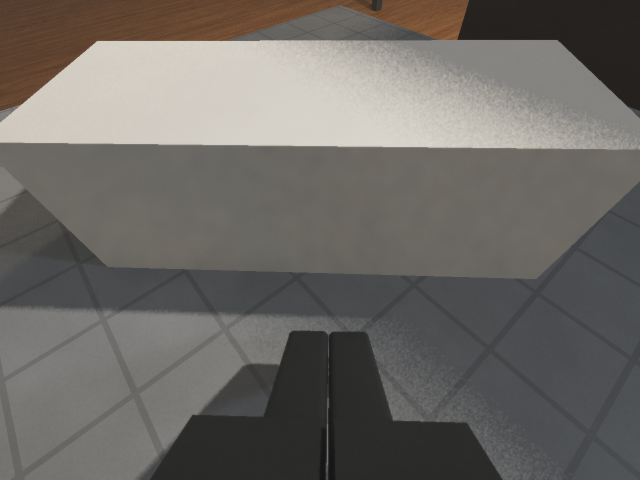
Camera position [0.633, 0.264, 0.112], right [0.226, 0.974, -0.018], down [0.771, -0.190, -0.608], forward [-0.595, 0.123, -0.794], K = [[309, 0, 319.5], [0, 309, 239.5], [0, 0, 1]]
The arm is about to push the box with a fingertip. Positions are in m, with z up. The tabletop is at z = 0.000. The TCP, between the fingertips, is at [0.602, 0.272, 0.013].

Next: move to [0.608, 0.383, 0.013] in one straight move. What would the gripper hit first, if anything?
Nothing
